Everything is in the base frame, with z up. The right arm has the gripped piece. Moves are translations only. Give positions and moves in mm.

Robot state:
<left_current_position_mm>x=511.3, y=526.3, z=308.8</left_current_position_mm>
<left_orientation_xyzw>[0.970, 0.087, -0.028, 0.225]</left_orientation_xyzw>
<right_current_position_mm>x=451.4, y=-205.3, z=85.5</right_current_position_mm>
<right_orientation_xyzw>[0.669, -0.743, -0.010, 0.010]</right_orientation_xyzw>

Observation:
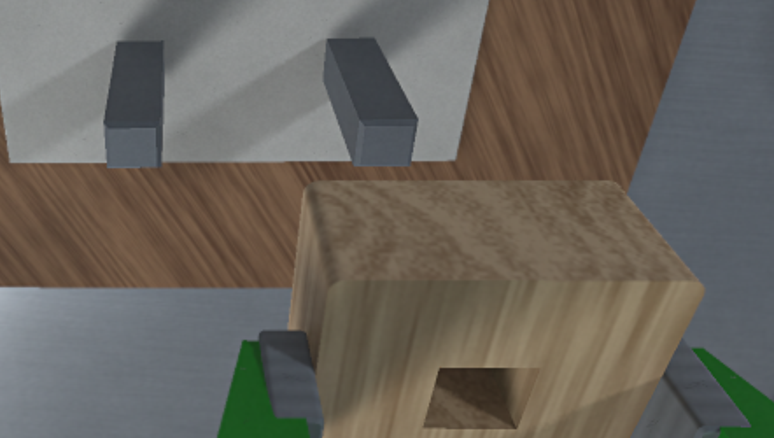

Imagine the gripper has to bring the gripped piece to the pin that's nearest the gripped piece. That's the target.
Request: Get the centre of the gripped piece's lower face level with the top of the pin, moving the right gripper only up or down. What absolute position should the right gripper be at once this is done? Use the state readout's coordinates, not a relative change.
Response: x=451.4, y=-205.3, z=49.9
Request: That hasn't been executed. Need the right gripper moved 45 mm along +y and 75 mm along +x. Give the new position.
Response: x=526.4, y=-160.3, z=85.5
